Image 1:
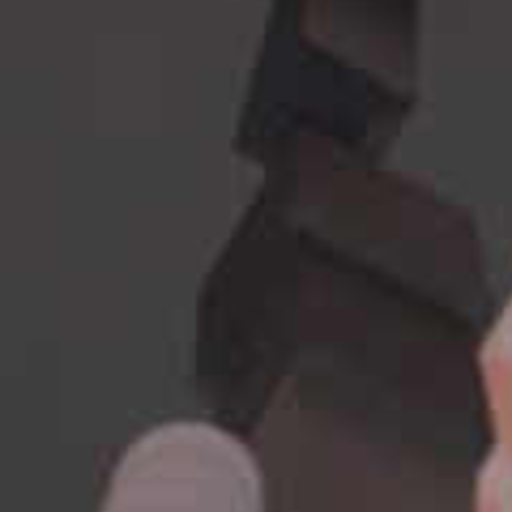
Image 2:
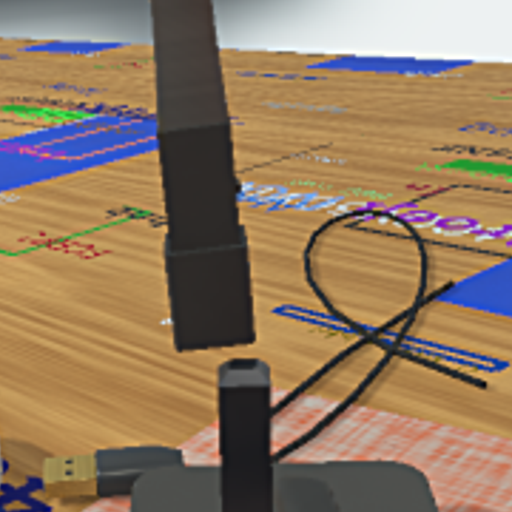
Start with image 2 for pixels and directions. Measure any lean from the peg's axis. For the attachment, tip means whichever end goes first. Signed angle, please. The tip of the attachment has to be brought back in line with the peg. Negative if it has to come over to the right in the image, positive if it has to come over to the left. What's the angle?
3°

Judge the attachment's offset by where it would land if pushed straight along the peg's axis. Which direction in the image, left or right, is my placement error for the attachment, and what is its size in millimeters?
Left, 4 mm

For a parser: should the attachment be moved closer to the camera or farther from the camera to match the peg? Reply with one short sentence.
It should be moved closer to the camera.
